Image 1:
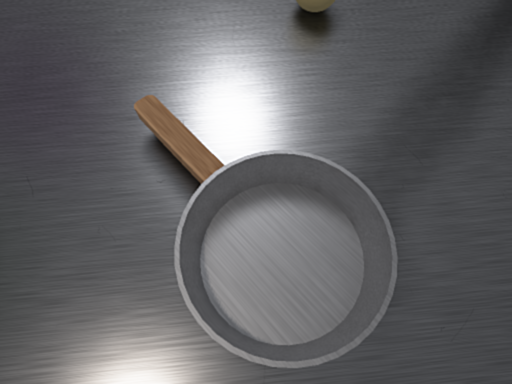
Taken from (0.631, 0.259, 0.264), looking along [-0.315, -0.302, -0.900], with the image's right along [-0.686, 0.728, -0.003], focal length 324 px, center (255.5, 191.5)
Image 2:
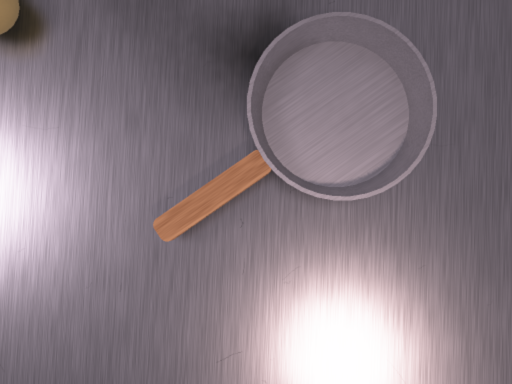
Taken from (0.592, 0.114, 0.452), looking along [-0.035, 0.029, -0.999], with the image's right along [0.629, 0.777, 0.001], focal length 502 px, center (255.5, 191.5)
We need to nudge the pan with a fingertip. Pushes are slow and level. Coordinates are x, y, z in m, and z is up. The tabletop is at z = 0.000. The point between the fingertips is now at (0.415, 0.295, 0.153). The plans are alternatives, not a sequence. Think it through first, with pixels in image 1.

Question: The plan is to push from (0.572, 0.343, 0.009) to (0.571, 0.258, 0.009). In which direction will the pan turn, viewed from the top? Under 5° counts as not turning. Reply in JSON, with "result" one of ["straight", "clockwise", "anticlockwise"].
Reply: Center of mass: (275, 245)
Path: (404, 373) to (309, 284)
Looking along the push, its line passes 0.004 m left of the center of mass.
That leaves almost no lever to turn it.
Answer: {"result": "straight"}

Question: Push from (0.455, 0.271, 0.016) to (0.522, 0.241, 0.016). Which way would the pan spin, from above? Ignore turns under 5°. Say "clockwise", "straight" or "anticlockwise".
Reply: Center of mass: (275, 245)
Path: (408, 192) to (332, 223)
Looking along the push, its line passes 0.001 m left of the center of mass.
That leaves almost no lever to turn it.
Answer: straight

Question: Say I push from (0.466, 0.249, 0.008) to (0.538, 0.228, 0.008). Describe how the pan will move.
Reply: Center of mass: (275, 245)
Path: (377, 188) to (306, 230)
Looking along the push, its line passes 0.001 m left of the center of mass.
That leaves almost no lever to turn it.
Answer: It slides along with almost no turn.
